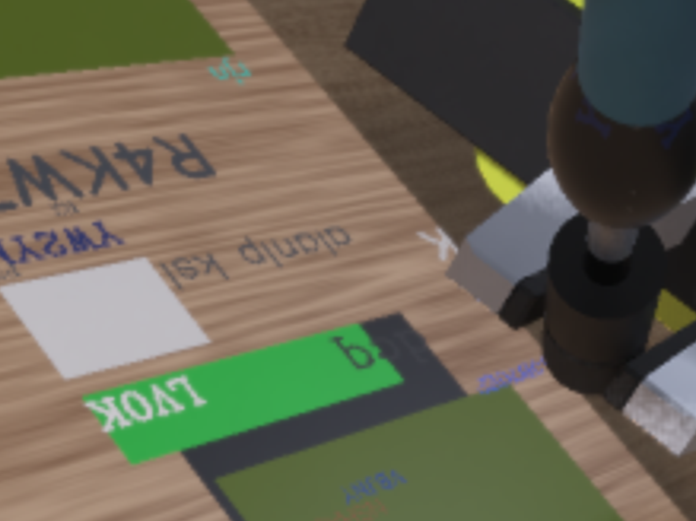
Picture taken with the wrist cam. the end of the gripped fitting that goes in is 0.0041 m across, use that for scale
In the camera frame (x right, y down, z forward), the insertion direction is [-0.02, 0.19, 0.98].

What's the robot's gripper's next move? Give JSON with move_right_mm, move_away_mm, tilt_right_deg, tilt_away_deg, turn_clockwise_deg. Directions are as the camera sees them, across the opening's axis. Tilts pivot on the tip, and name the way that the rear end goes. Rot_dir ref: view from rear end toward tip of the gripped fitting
{"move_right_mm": 0.0, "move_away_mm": 0.0, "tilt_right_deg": 0, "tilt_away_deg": 0, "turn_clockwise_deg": 0}

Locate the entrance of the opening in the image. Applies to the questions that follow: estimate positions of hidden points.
(607, 262)

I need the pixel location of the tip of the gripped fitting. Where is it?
(610, 244)

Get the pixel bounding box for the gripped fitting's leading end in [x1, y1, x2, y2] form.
[592, 227, 627, 260]

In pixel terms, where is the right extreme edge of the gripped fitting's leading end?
(627, 246)

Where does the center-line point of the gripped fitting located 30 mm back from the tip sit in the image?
(640, 66)

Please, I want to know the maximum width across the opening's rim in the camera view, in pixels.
50 px

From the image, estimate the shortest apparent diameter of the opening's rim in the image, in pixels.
47 px

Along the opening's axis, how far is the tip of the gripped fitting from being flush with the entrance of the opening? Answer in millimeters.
4.2 mm

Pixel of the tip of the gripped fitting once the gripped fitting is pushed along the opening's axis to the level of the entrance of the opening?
(607, 262)

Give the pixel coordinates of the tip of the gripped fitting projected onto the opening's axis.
(610, 244)

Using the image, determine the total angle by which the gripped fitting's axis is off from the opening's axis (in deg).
0°
